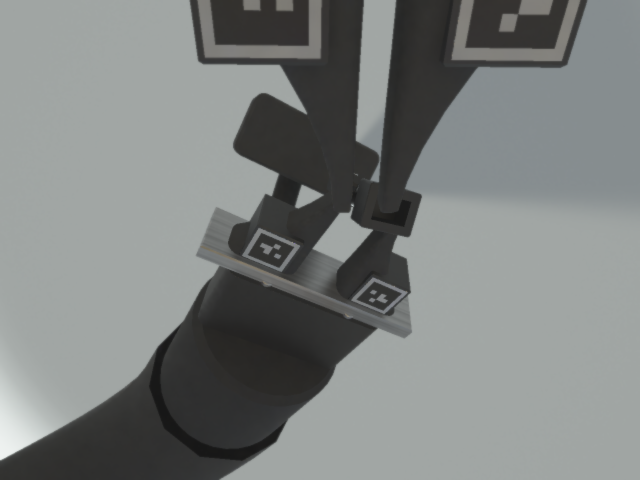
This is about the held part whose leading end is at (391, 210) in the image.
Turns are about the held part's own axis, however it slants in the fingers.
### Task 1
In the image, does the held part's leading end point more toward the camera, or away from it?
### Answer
Toward
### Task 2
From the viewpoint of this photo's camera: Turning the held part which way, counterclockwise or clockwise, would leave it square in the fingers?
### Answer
Clockwise
